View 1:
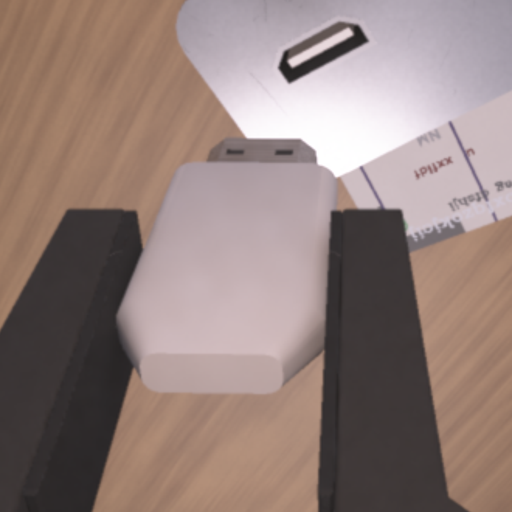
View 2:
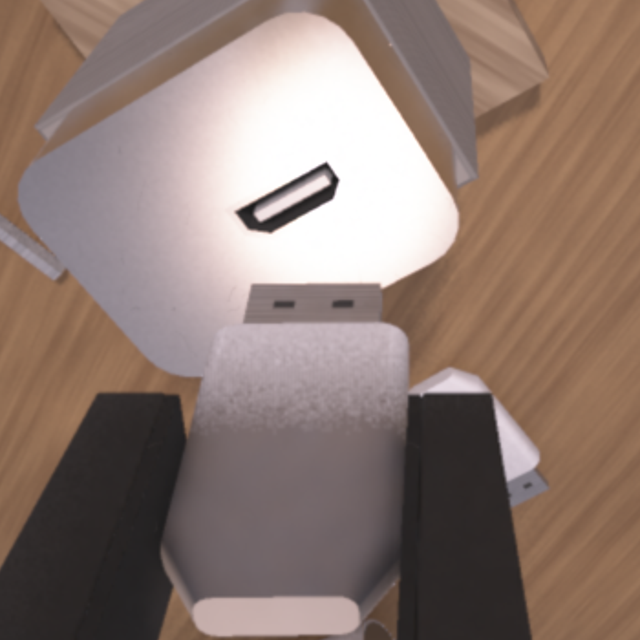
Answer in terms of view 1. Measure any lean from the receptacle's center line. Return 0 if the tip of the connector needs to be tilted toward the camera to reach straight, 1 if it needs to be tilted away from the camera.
0
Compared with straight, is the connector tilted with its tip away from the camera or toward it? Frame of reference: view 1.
It's tilted with its tip away from the camera.
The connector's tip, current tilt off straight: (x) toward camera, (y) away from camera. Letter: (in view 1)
y
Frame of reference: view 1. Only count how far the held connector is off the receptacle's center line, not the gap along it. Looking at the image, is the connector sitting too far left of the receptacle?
Yes
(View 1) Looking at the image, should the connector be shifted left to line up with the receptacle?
No
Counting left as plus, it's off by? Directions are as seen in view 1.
5.7 mm
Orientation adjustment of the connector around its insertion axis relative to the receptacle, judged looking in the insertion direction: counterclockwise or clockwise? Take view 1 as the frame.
counterclockwise
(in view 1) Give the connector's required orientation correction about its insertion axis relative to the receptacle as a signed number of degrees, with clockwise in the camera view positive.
-30°
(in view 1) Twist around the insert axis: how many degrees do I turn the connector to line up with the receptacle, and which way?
30°, counterclockwise
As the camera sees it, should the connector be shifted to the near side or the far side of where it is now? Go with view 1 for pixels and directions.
the near side
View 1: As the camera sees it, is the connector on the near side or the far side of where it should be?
the far side
